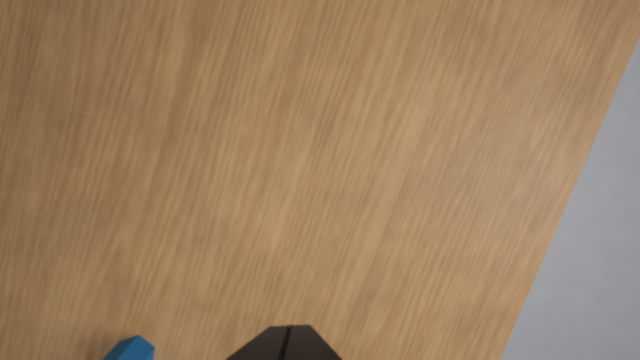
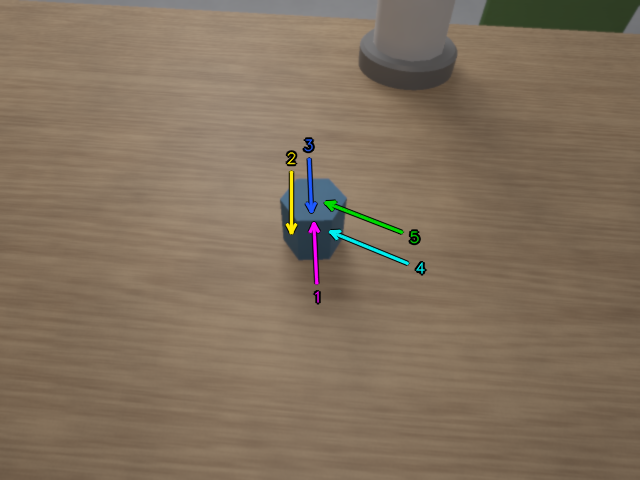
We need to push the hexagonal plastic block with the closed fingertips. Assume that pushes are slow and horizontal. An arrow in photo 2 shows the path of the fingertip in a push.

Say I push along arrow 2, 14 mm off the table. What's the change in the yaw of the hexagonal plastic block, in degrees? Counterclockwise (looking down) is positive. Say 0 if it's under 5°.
48
